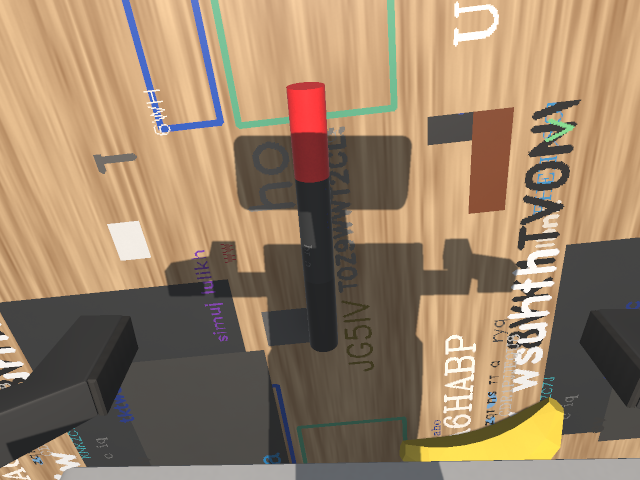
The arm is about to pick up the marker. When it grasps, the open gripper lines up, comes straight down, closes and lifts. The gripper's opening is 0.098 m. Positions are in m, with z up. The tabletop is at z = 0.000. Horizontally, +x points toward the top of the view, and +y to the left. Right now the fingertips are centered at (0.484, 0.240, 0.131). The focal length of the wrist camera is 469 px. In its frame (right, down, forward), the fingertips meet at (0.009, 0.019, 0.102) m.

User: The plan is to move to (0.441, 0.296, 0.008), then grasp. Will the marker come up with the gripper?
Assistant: No

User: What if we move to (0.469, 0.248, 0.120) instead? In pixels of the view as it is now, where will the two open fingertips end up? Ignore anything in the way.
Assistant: (128, 348) and (514, 343)

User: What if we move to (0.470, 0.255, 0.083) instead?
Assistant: (144, 267) and (449, 263)

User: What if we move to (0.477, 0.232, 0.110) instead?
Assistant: (194, 301) and (566, 297)
